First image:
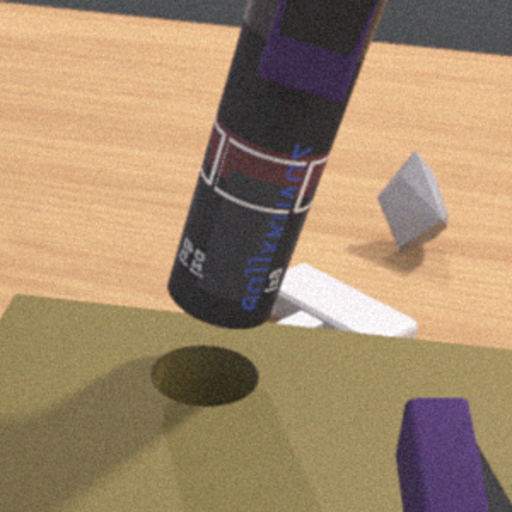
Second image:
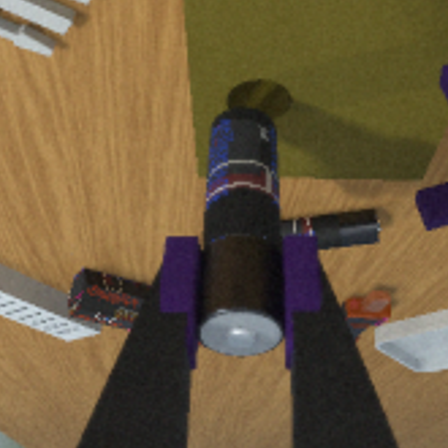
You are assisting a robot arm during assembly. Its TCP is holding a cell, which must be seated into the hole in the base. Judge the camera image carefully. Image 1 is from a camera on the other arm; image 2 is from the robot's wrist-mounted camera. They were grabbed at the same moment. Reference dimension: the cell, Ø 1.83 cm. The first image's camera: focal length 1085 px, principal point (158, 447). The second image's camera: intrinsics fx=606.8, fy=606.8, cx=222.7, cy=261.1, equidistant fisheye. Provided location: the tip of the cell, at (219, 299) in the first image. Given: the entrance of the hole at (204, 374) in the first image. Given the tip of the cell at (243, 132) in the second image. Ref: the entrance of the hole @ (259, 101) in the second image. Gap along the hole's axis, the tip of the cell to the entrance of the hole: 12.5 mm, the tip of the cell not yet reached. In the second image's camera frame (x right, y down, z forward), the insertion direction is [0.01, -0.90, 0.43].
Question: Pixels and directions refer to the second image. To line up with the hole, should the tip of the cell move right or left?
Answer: right

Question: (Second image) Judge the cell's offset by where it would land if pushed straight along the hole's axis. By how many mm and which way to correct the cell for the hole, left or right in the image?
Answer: 4.6 mm right

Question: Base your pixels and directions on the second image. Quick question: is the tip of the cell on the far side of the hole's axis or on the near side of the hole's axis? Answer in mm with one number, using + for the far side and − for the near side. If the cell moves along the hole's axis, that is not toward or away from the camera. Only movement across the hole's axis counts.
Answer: -1.4

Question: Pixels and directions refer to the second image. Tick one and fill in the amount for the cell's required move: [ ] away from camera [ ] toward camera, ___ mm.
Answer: Away from camera, 1.4 mm

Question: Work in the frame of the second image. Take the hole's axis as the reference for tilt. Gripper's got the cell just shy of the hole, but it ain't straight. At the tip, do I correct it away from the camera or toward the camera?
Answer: Toward

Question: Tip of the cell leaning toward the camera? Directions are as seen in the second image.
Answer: No

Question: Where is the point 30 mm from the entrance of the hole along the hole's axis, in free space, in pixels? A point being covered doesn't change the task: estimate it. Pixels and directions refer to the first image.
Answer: (211, 215)

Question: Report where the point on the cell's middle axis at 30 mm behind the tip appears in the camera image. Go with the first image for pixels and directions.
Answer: (272, 135)

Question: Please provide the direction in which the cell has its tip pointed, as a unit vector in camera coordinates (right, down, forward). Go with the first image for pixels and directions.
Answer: [-0.24, 0.74, 0.62]

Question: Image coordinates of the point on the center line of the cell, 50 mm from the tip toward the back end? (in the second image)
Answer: (241, 277)

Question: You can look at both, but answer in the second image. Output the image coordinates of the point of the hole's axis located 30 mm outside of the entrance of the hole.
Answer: (261, 188)

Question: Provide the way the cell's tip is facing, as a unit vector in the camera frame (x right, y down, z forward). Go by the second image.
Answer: [0.03, -0.78, 0.63]

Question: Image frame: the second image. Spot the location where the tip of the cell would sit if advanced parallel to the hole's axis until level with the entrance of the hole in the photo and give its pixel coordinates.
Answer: (243, 98)

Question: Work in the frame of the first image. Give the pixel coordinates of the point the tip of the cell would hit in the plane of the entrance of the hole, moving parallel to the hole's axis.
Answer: (215, 361)
